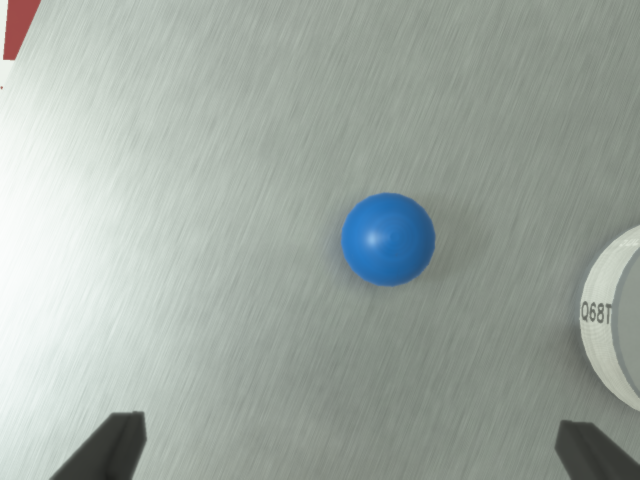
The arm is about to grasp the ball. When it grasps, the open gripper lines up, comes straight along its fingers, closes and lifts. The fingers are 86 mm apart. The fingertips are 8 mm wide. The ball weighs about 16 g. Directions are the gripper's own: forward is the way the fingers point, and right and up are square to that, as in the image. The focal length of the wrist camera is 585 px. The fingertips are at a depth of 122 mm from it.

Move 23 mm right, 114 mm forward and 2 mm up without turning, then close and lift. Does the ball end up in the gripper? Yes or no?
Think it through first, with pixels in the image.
Open fingertips: (283, 225) and (504, 230)
Their height above the table: 23 mm
Way in: clear.
The fingers overlap it by 16 mm from their tips.
Width at the pads: 35 mm
Once gripped, the pads press on it about 10° from head-on.
Weight: about 16 g
Center of mass: (387, 239)
The pads can hold that.
Answer: Yes
